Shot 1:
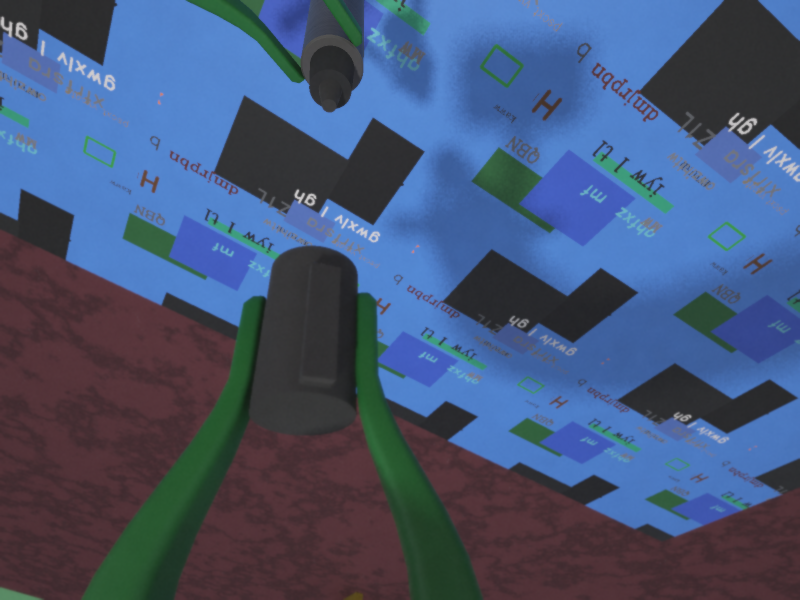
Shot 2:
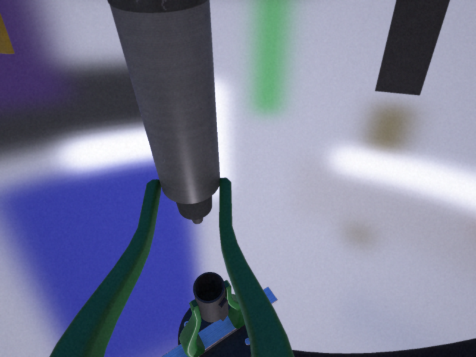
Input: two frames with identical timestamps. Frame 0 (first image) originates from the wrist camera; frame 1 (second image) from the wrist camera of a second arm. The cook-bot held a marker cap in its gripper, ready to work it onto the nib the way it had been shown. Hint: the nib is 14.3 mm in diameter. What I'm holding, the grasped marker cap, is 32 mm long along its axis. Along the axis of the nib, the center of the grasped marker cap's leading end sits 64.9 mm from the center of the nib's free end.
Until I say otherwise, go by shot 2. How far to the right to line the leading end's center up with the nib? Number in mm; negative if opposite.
0
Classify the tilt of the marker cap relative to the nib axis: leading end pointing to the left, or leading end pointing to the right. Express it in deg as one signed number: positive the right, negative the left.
0
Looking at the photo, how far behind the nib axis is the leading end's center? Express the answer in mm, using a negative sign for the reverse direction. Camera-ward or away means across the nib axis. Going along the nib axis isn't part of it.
0
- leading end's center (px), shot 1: (315, 273)
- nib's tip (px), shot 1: (329, 105)
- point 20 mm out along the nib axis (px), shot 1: (325, 146)
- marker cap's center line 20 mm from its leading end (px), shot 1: (308, 355)
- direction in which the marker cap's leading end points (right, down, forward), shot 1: [-0.05, -0.79, 0.61]
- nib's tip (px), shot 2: (197, 219)
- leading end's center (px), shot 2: (208, 286)
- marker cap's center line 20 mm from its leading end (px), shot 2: (211, 300)
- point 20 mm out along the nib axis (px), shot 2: (202, 245)
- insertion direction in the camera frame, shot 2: [0.00, -0.70, -0.71]
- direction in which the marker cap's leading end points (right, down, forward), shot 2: [0.00, -0.70, -0.71]
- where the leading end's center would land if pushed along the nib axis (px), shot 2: (197, 219)
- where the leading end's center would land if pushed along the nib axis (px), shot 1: (329, 105)
